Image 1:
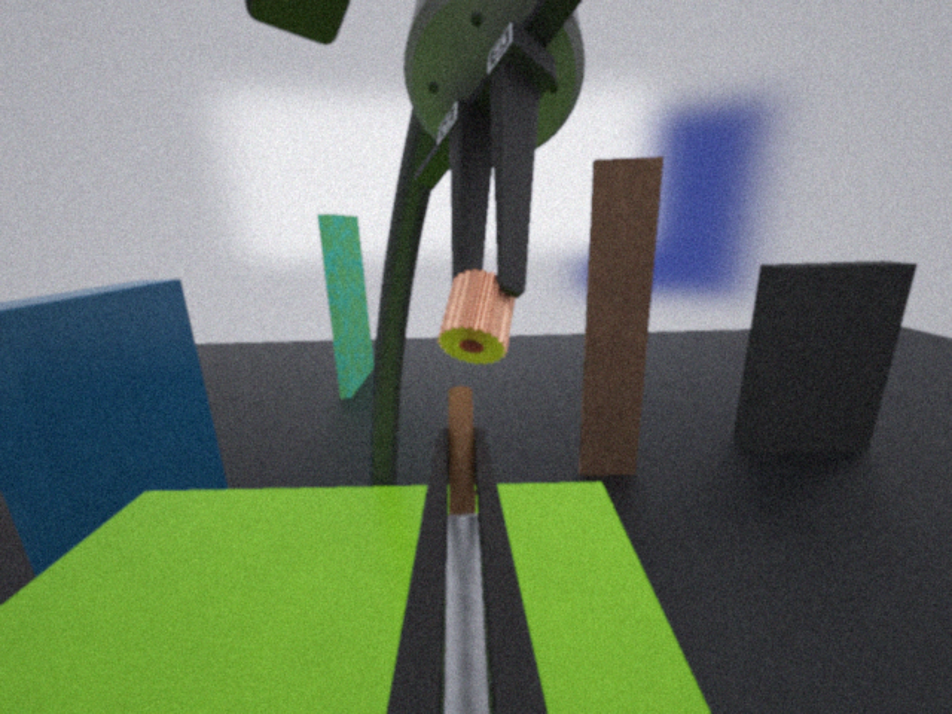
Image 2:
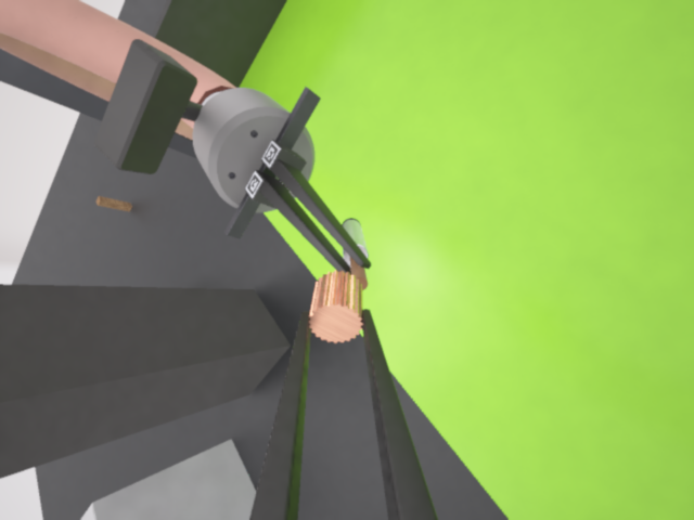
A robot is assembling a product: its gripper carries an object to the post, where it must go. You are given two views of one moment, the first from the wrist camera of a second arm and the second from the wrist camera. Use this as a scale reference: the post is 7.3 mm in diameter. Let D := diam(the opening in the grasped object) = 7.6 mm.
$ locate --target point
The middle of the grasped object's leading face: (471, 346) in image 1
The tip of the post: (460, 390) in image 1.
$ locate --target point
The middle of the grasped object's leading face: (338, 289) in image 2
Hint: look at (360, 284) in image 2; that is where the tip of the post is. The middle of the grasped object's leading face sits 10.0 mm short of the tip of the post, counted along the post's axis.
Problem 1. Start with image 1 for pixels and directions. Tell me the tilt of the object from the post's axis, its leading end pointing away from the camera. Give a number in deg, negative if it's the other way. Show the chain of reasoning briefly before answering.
Leading end at (471, 346)
20 mm back along its center line: (483, 293)
If it were straight, that would be at (469, 290)
The difference has a component of 2.3 px further from the camera
At about 1.82 px/mm, that's 2.3 / 1.82 = 1.3 mm
Its back end leans asin(1.3 / 20) = 4° that way, so its leading end points nearer to the camera
Answer: -4

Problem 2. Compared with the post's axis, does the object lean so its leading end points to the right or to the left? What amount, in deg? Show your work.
Leading end at (471, 346)
20 mm back along its center line: (483, 293)
If it were straight, that would be at (469, 290)
The difference has a component of 13.4 px to the right
At about 3.15 px/mm, that's 13.4 / 3.15 = 4.3 mm
Its back end leans asin(4.3 / 20) = 12° that way, so its leading end points to the left
Answer: 12 deg left

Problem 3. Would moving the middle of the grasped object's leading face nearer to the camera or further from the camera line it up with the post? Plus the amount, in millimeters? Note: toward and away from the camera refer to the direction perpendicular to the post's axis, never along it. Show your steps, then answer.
Image 1: leading end at (471, 346), post at (460, 390)
Image 2: leading end at (338, 289), post at (360, 284)
Let g be the gap along the axis, d the offset away from image 1's camera, and s the offset to the right in image 1
s ≈ 3.8 mm
In image 1 it looks 12.9 mm out along the axis: 0.93 g - 0.37 d + 0.01 s = 12.9
In image 2 it looks 0.8 mm out along the axis: 0.44 g + 0.62 d + 0.64 s = 0.8
Solving: g = 10.0 mm, d = -9.7 mm
Answer: 9.7 mm further

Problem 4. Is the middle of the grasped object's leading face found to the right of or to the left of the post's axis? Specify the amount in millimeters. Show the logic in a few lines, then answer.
Leading end at (471, 346), post at (460, 390)
Gap along the axis ≈ 10.0 mm
Pushed straight on, it lands at (472, 377)
Its miss has a component of 12.9 px to the right
Scale that way ≈ 3.39 px/mm
Offset = 12.9 / 3.39 = 3.8 mm
Answer: 3.8 mm right
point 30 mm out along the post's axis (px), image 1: (458, 307)
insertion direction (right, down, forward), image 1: [0.03, 0.90, -0.44]
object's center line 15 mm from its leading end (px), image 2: (336, 313)
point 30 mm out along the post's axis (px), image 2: (365, 318)
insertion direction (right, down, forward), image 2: [-0.03, -0.37, 0.93]
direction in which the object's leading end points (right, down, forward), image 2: [0.04, -0.56, 0.83]
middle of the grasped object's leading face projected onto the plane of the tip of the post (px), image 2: (338, 279)
